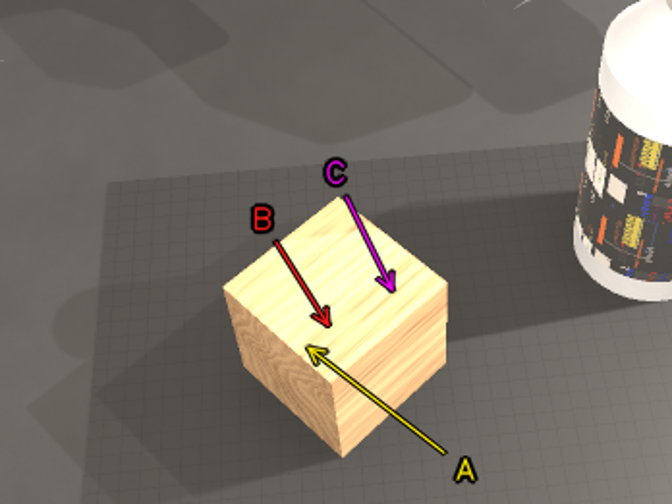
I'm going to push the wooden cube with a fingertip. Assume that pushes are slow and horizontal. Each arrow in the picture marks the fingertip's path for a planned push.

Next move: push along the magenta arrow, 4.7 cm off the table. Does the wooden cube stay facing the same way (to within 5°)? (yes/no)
no

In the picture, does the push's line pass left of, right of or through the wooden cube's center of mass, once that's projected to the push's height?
Right of it

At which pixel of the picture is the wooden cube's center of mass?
[340, 326]

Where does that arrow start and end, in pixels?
From [346, 196] to [391, 289]
